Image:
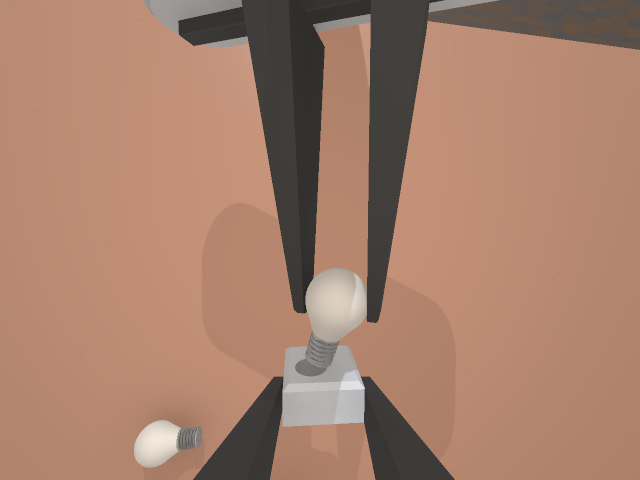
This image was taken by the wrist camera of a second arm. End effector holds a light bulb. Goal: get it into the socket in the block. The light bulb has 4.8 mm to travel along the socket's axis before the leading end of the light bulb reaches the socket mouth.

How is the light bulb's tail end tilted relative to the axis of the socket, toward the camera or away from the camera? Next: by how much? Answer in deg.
Toward, 5 deg
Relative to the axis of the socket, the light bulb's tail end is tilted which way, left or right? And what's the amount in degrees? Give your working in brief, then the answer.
Leading end at (318, 358)
30 mm back along its center line: (339, 292)
If it were straight, that would be at (319, 287)
The difference has a component of 20.4 px right
At about 2.54 px/mm, that's 20.4 / 2.54 = 8.0 mm
Its tail end leans asin(8.0 / 30) = 15° that way, so its leading end points left
Final answer: Right, 15 deg
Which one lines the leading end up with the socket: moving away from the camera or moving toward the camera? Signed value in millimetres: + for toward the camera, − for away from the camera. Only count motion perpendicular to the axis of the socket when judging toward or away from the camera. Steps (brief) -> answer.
Leading end at (318, 358), socket at (311, 366)
Gap along the axis ≈ 4.8 mm
Pushed straight in, it lands at (318, 369)
Its miss has a component of 2.6 px toward the camera
Scale that way ≈ 1.38 px/mm
Offset = 2.6 / 1.38 = 1.9 mm
Final answer: -1.9
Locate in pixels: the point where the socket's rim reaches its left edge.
(295, 366)
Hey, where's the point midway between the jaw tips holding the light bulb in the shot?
(337, 313)
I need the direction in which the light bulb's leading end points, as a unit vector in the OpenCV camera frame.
[-0.28, 0.94, 0.20]
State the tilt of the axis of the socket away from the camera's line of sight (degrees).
59 deg
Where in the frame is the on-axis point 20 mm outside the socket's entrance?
(311, 321)
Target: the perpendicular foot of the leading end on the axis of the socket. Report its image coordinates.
(311, 356)
